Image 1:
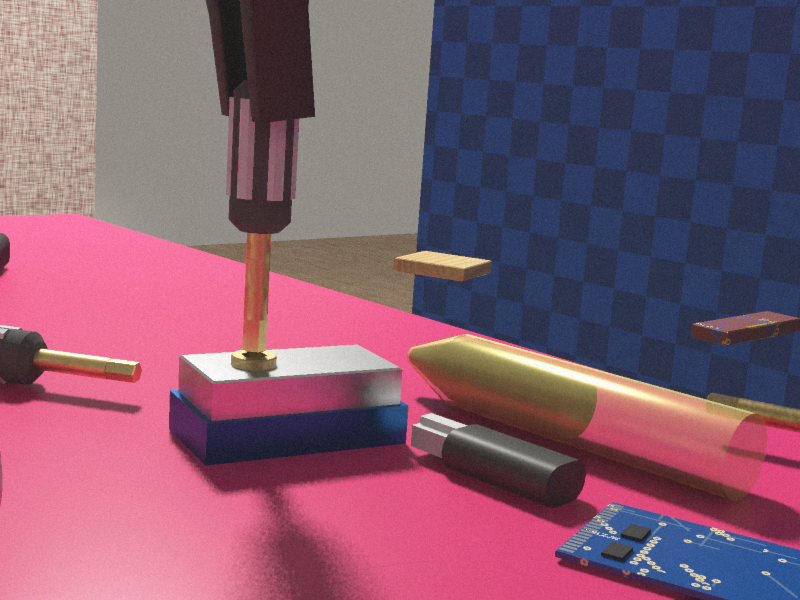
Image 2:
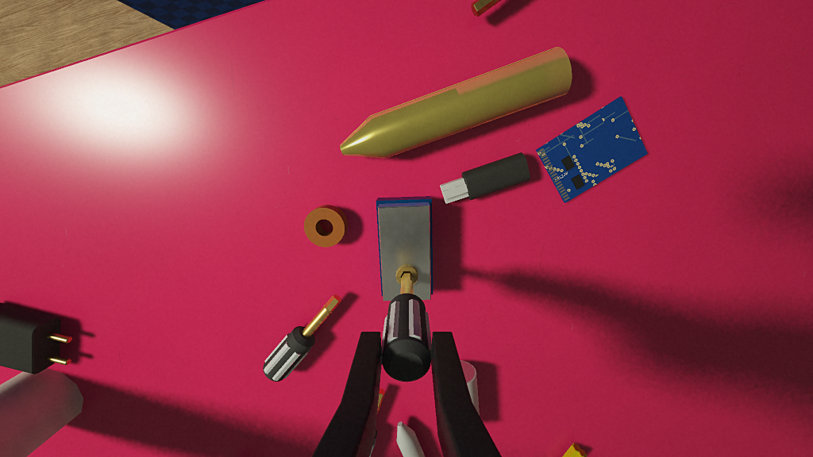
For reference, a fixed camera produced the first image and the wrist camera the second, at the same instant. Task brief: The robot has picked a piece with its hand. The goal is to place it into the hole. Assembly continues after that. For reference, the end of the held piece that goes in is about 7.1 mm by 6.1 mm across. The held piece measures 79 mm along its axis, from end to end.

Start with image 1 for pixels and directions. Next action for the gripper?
It's lined up and straight, so guide it straight in.
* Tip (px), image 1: (254, 350)
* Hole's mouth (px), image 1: (254, 354)
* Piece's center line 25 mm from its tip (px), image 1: (257, 267)
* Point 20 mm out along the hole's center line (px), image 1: (257, 288)
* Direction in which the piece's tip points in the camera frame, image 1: [-0.07, 0.98, 0.20]
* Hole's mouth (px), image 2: (407, 276)
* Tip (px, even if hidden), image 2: (407, 277)
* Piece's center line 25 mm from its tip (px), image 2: (407, 296)
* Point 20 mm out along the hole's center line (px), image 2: (406, 291)
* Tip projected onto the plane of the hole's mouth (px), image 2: (407, 276)
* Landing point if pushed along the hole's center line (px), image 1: (253, 354)
